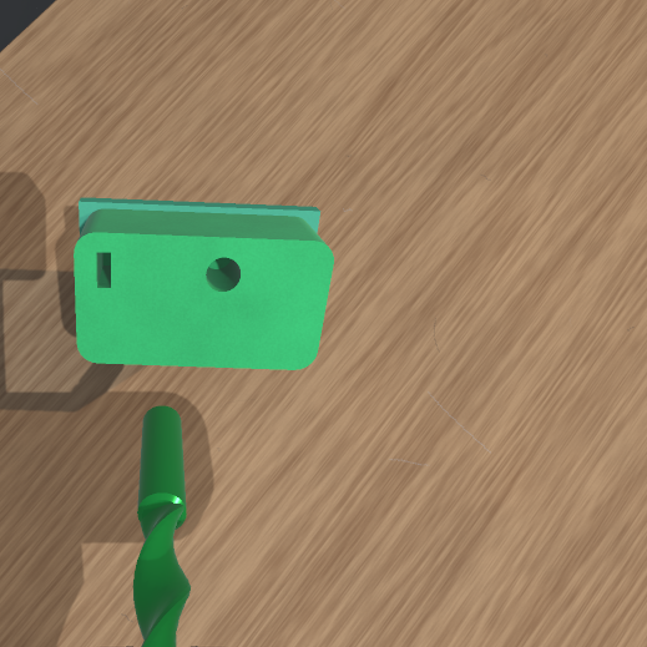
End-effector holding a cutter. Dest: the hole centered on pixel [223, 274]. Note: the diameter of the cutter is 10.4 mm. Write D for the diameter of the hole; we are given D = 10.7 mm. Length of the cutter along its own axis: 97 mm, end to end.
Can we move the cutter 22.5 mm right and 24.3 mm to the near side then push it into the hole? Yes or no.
No. Tilt the cutter's tail end 3° to the far side, pivoting on its leading end. Then make that move, and guide it straight in.
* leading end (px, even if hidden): (162, 421)
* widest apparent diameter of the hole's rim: 36 px
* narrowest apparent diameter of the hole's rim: 33 px
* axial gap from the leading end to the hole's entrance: 42.4 mm
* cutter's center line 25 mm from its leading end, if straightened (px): (162, 473)
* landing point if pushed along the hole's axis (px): (161, 356)
